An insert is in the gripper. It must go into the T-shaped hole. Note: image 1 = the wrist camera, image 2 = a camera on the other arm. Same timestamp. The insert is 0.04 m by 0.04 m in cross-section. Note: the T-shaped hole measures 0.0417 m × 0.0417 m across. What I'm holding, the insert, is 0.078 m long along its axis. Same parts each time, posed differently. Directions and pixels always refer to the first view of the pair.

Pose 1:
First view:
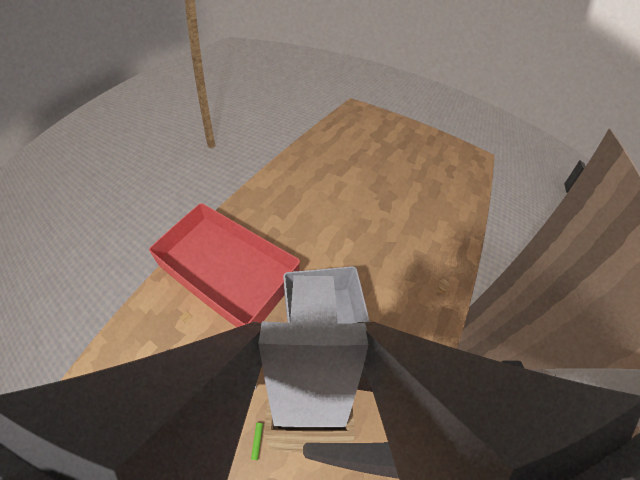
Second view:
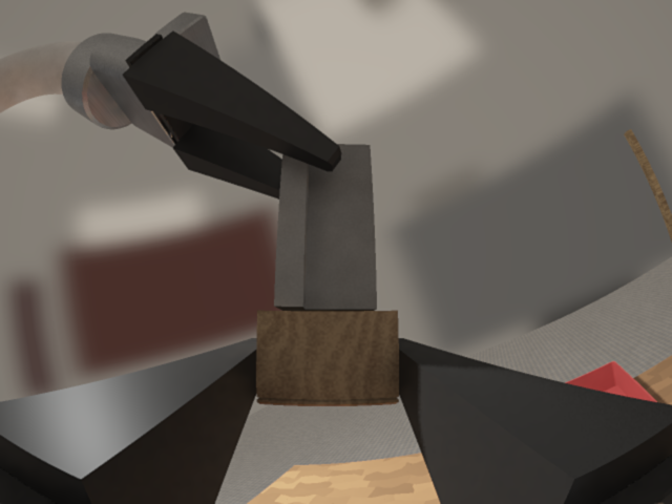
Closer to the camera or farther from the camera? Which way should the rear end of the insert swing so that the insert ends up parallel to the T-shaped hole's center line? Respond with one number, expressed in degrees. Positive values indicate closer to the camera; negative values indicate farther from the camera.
0

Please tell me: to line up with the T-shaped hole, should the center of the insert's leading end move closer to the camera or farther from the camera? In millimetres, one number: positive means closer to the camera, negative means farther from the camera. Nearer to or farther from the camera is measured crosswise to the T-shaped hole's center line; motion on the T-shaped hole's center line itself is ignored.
0.0

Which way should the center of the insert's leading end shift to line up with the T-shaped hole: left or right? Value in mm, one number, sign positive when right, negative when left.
0.0

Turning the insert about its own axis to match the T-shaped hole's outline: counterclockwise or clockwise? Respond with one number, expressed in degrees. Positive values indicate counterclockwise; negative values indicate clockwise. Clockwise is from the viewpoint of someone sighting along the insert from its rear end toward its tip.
0

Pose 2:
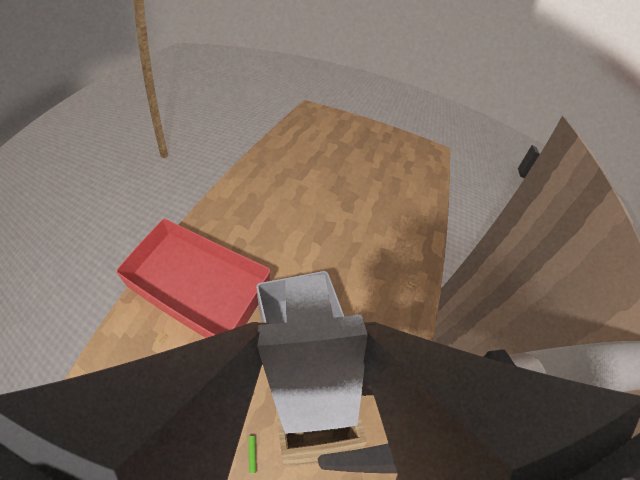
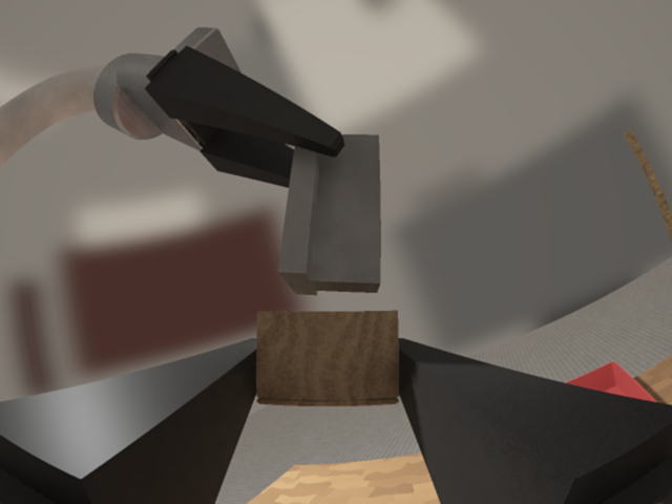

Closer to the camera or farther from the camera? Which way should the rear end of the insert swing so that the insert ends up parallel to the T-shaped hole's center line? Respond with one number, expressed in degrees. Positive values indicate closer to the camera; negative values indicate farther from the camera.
2

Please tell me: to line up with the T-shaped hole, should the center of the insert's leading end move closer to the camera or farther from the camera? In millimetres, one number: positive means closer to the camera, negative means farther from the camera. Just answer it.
2.3

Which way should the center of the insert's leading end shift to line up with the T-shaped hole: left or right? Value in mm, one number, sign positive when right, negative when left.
0.6

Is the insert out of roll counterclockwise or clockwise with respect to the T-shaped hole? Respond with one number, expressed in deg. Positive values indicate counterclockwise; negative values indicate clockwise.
-4

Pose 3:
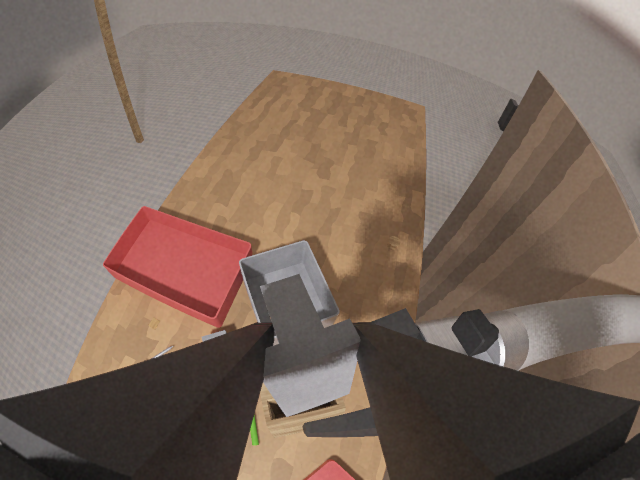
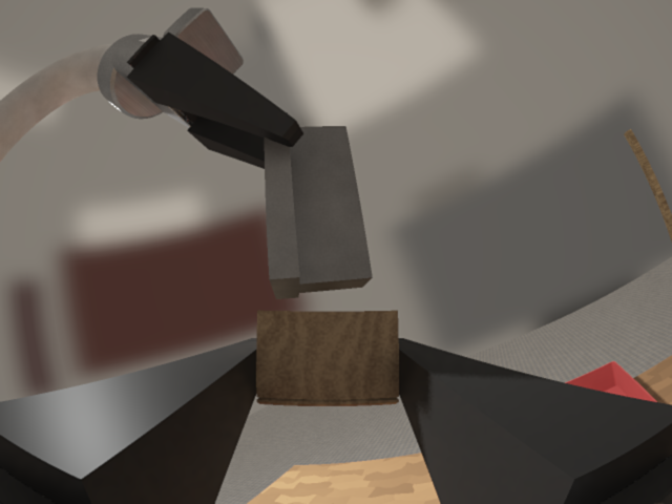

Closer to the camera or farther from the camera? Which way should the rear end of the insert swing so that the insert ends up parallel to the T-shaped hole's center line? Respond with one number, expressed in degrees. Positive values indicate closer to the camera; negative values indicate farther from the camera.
-7

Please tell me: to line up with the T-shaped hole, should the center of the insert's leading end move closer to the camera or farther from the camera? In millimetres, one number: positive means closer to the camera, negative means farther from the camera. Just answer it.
-2.0

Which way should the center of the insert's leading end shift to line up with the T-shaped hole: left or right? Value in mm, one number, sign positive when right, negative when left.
-6.4

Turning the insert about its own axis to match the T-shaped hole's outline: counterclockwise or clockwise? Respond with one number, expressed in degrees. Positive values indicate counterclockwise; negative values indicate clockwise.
-6

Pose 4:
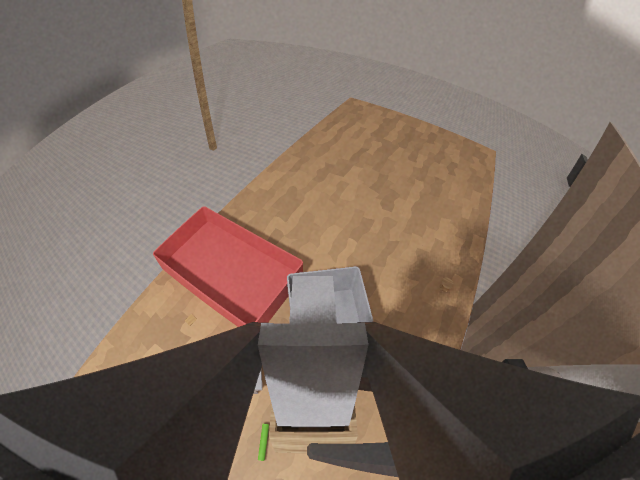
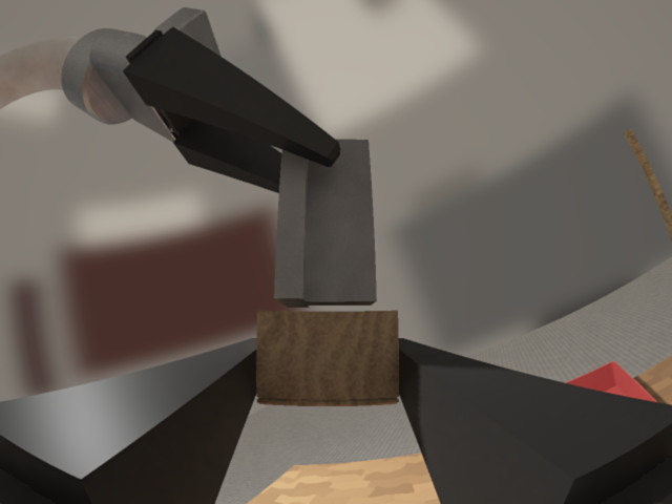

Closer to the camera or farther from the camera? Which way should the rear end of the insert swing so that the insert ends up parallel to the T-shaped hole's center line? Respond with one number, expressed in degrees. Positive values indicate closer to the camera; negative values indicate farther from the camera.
0

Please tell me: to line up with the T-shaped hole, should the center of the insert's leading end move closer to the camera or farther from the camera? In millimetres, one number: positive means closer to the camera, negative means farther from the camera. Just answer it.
0.0

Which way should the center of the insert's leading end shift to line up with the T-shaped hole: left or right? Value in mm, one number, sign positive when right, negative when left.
0.0

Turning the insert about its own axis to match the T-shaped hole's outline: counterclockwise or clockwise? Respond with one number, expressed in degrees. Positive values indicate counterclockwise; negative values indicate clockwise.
0

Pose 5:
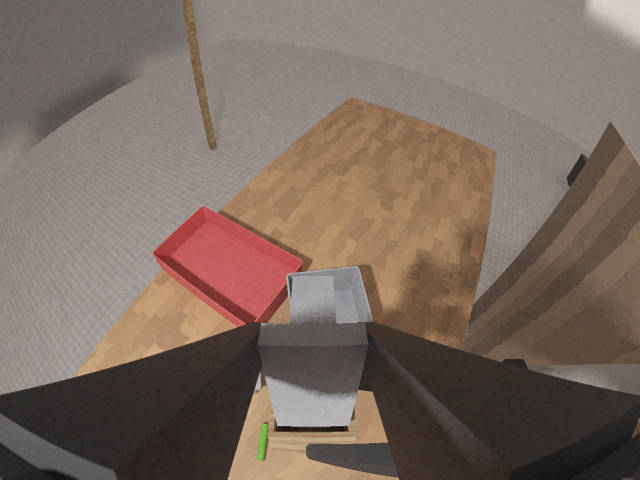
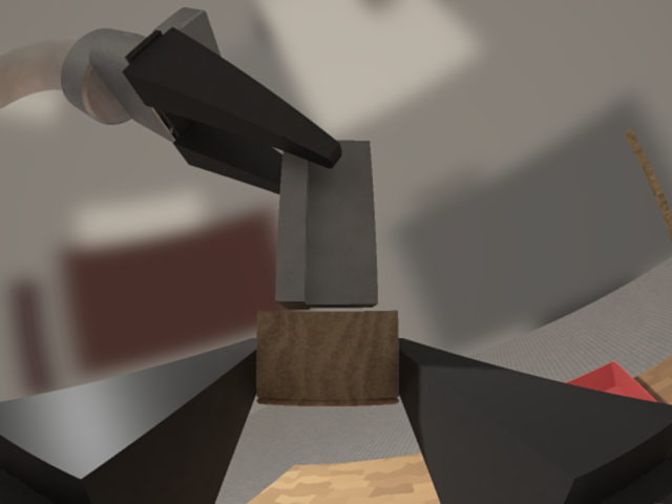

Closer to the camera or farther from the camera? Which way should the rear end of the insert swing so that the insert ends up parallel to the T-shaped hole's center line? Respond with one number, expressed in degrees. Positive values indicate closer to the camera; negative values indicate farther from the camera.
0

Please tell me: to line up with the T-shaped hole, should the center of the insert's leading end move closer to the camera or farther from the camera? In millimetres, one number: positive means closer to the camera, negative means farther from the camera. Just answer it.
0.5

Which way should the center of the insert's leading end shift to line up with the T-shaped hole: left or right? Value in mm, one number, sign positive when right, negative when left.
-0.7

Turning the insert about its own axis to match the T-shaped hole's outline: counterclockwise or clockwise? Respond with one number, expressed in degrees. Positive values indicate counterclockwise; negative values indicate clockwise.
0
